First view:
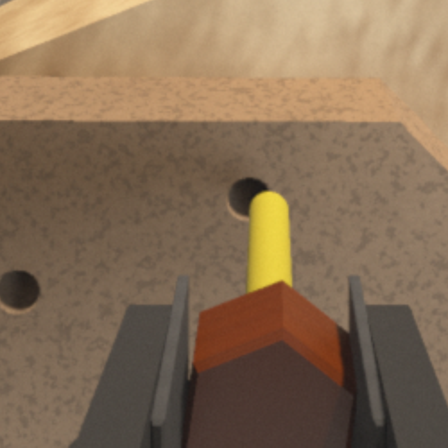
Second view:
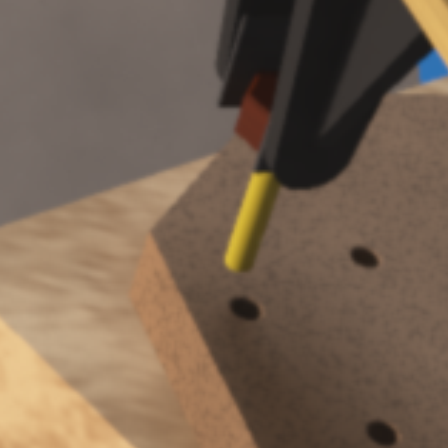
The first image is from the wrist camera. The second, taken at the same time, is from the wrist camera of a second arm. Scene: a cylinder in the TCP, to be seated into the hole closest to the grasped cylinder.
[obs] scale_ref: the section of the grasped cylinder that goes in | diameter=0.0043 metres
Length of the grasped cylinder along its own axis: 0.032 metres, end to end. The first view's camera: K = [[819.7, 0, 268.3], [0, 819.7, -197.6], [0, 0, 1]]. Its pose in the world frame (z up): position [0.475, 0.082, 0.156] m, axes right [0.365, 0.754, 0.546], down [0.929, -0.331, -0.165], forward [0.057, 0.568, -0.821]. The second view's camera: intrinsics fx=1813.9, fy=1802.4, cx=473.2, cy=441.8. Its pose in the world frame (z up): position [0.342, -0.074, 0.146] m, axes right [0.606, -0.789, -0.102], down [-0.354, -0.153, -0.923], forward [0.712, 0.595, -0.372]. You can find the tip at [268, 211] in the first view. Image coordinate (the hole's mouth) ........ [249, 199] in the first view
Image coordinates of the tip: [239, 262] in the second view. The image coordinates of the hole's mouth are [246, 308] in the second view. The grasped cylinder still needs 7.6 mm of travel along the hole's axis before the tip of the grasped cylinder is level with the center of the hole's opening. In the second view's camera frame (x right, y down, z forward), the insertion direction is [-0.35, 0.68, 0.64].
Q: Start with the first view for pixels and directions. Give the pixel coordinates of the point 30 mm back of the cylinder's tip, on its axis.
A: [269, 413]
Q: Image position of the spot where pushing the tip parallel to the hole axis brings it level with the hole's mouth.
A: [266, 176]
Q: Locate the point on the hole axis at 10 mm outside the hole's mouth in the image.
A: [250, 248]
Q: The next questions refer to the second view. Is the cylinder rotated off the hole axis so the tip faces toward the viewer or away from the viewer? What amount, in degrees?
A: away, 3°
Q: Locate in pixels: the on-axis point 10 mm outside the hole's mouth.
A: [264, 259]
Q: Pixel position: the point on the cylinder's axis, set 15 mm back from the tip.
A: [264, 187]
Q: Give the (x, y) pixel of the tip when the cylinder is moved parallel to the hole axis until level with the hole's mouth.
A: [225, 299]
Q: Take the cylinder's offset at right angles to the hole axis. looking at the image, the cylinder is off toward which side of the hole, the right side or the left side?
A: the left side
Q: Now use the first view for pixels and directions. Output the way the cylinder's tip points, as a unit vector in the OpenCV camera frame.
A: [0.00, 0.00, 1.00]
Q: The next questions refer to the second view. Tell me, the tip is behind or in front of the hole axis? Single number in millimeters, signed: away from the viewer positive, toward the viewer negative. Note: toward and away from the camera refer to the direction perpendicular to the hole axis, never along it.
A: 0.2
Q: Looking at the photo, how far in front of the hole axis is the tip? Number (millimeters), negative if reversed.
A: -0.2
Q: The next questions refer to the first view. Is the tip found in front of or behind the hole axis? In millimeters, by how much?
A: in front, 2.6 mm
